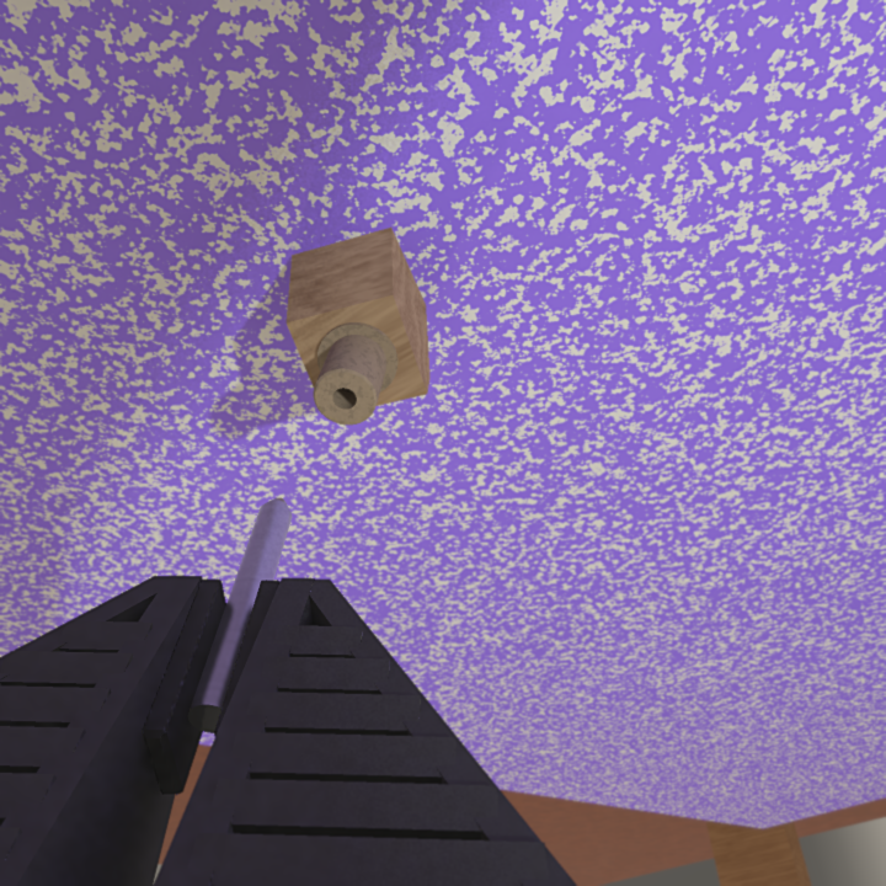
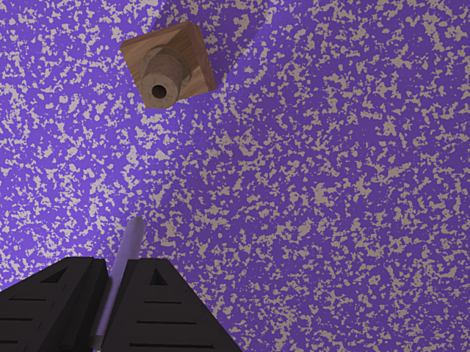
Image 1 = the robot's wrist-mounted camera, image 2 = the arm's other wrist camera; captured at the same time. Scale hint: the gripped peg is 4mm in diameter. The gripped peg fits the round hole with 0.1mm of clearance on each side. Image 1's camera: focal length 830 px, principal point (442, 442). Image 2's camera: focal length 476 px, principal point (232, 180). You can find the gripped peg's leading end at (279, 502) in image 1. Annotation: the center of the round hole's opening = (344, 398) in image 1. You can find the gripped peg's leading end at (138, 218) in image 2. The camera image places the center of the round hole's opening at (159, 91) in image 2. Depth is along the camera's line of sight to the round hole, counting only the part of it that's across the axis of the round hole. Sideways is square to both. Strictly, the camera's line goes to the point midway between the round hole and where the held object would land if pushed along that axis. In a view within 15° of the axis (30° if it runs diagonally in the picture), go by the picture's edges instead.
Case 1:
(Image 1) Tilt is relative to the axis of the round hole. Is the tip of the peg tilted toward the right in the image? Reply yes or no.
no
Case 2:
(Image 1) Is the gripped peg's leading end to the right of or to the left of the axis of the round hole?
Left
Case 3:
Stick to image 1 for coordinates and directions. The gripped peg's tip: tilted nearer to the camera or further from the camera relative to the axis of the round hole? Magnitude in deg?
1° nearer
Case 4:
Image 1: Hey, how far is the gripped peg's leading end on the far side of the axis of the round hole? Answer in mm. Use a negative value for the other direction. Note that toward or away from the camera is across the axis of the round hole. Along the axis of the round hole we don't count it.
-8.8
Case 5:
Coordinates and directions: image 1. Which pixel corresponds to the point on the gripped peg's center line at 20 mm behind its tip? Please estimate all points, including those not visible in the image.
(241, 621)
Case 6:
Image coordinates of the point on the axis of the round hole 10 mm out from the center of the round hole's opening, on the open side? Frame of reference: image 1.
(334, 428)
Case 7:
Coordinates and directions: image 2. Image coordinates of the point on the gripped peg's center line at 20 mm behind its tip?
(117, 286)
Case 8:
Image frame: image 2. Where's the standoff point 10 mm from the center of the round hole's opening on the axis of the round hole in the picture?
(154, 107)
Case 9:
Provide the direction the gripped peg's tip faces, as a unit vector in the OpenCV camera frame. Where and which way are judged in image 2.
[0.03, -0.55, 0.83]
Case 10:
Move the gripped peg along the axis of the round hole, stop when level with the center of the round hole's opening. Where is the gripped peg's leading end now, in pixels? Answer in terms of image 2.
(162, 122)
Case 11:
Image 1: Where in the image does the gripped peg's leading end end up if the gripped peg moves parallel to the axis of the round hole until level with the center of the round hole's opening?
(339, 348)
